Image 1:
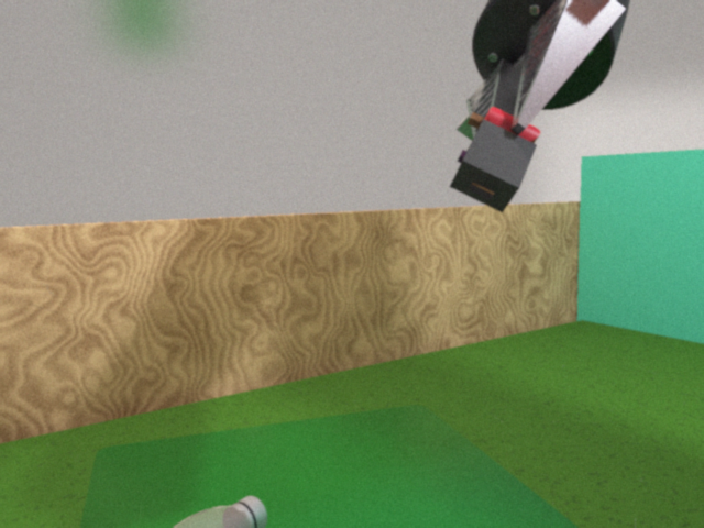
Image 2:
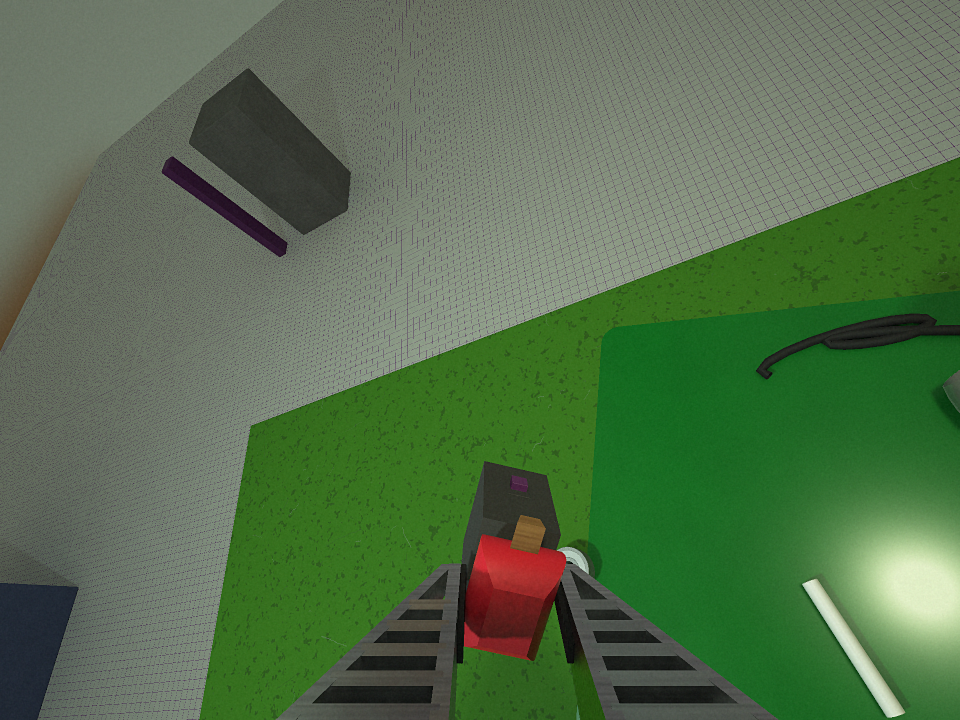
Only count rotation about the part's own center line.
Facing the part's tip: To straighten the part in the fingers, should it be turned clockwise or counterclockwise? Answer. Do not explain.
clockwise

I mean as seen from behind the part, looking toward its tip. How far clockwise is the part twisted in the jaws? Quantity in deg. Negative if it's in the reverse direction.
13

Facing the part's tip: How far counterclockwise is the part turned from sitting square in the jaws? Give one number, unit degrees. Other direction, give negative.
13
